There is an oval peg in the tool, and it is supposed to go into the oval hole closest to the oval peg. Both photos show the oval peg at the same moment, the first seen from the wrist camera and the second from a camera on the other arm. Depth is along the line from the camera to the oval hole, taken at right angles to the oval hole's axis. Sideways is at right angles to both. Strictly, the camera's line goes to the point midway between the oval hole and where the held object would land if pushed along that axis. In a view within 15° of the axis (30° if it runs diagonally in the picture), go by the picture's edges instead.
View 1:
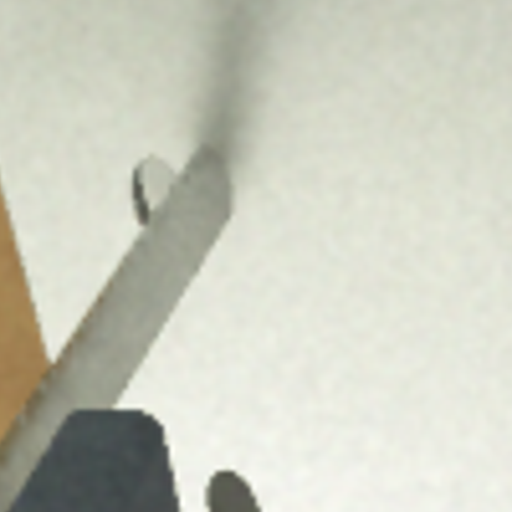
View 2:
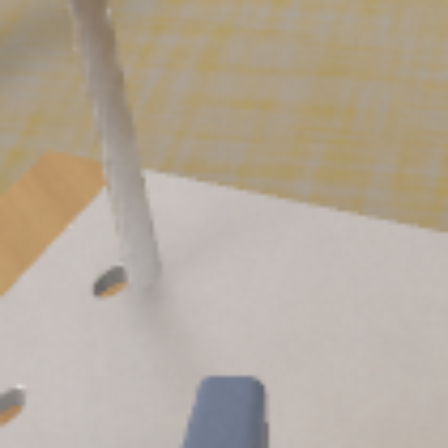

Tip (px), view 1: (211, 187)
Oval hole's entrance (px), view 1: (161, 205)
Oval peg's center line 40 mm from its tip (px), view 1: (31, 468)
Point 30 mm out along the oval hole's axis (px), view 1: (70, 401)
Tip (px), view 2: (145, 278)
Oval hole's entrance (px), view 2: (112, 281)
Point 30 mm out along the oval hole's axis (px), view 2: (88, 79)
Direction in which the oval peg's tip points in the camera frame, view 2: [0.06, 0.77, 0.63]
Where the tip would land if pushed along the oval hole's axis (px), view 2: (146, 281)
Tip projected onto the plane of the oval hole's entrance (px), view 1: (212, 184)
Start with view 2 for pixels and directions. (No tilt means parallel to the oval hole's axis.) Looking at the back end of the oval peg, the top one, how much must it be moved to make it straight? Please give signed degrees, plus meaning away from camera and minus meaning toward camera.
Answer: -2°
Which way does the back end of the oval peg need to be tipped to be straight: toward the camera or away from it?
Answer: The back end needs to be tipped toward the camera.
